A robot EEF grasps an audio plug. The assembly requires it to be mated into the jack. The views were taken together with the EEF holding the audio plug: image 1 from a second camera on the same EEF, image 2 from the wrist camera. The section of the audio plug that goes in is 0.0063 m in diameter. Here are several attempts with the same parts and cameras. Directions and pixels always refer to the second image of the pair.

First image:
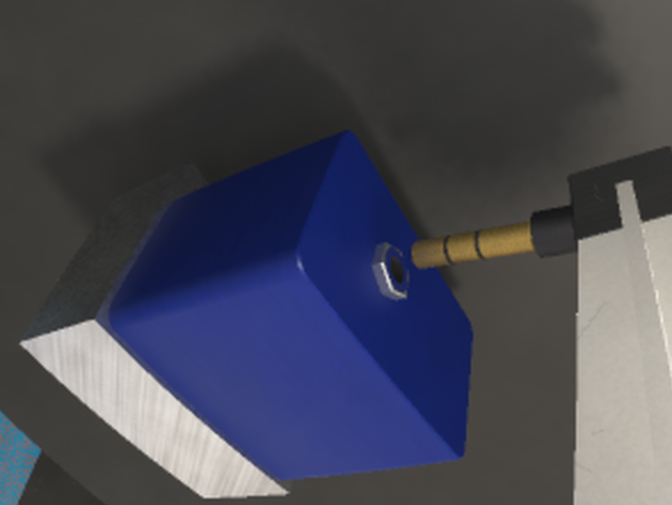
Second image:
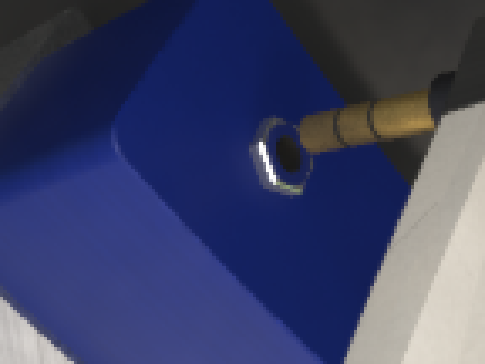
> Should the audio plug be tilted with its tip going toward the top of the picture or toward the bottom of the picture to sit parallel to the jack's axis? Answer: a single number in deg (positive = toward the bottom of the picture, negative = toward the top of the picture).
5
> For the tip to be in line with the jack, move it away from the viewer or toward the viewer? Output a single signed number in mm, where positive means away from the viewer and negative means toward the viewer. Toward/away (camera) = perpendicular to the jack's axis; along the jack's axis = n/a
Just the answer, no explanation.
0.1
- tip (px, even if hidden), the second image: (308, 134)

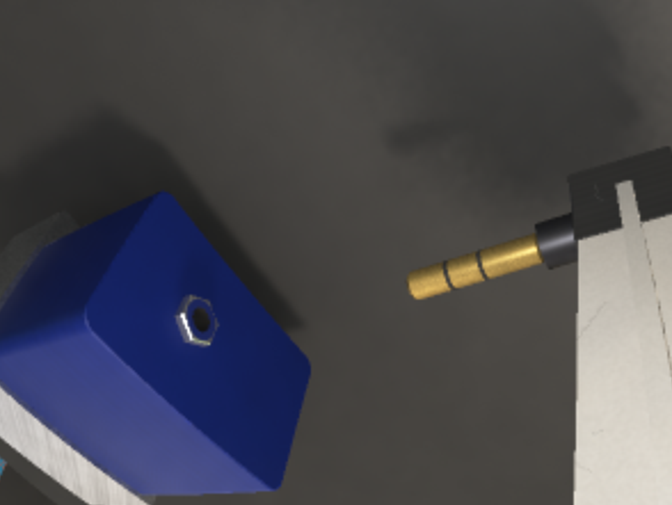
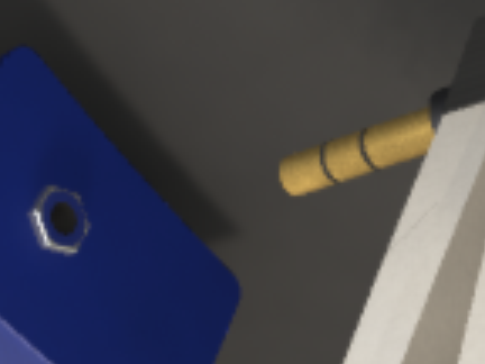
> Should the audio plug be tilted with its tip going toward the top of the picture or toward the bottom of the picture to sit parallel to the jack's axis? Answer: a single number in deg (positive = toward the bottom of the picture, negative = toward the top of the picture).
-2
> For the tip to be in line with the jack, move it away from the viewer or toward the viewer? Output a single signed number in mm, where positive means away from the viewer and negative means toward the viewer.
-1.4
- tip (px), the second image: (288, 177)

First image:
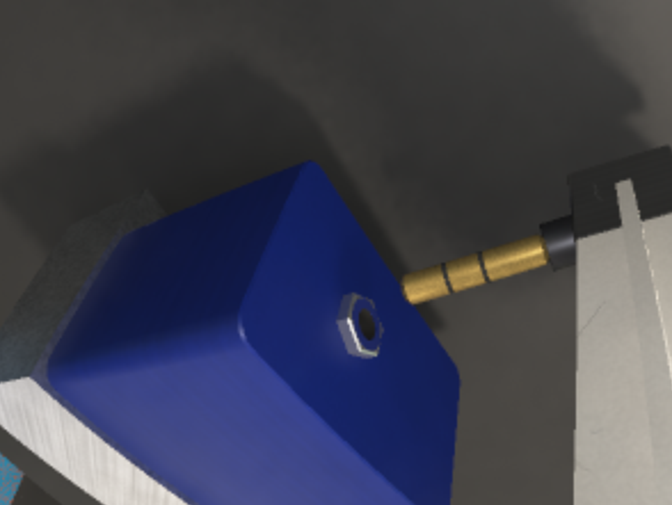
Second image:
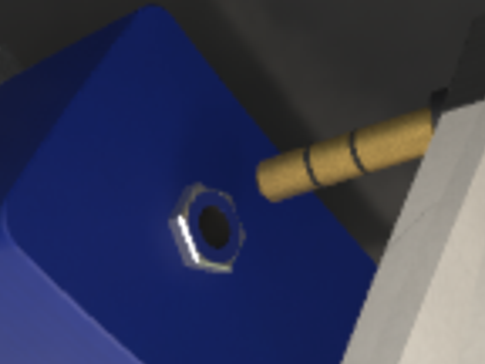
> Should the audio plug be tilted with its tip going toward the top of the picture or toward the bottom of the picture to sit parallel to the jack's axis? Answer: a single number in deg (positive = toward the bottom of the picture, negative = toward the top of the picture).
-1
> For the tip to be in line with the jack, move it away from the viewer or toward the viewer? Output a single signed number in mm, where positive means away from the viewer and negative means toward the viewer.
-5.4
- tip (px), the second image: (264, 182)
